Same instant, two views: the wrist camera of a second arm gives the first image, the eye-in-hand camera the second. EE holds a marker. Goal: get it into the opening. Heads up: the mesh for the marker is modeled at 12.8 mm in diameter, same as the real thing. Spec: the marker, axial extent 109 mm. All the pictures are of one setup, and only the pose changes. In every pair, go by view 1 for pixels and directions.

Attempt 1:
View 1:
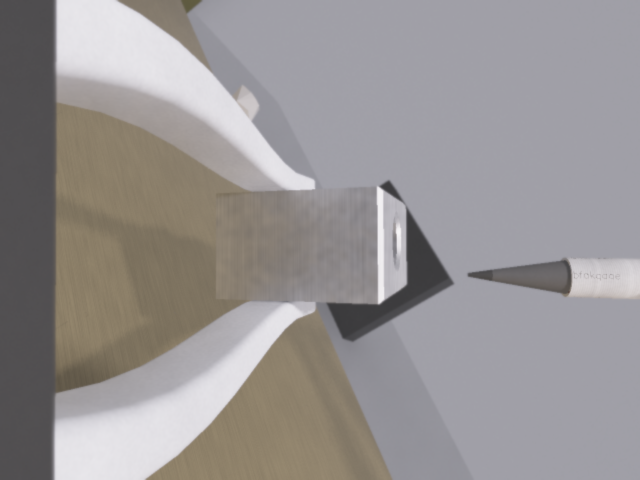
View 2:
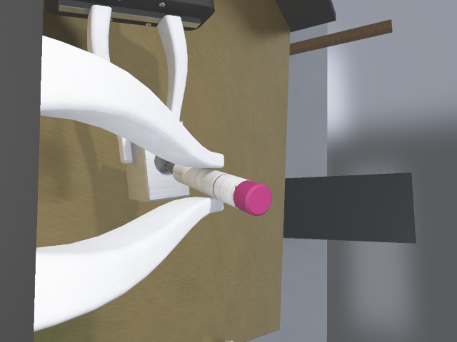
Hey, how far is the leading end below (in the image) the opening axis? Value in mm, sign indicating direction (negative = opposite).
11.0
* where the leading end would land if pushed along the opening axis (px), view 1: [398, 273]

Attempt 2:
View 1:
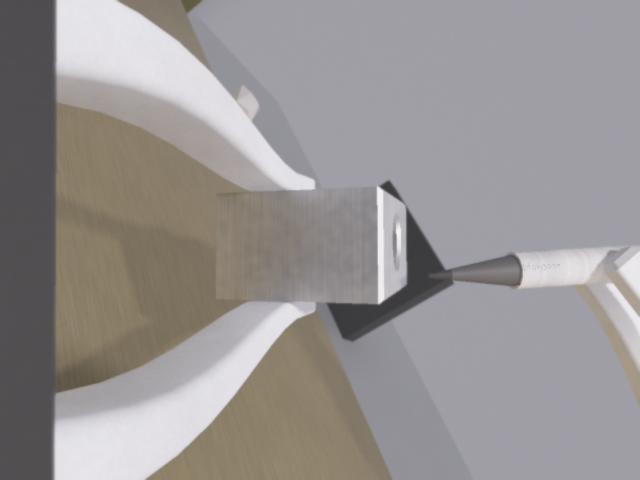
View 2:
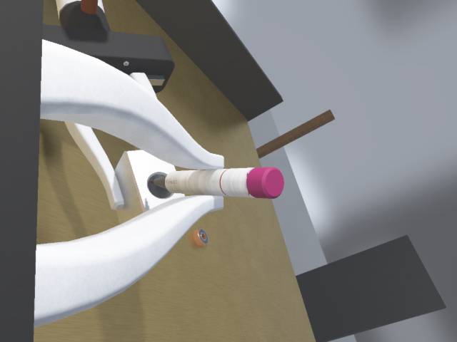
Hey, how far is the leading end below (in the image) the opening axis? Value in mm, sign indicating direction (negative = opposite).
11.5
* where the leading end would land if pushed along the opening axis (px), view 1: [397, 275]
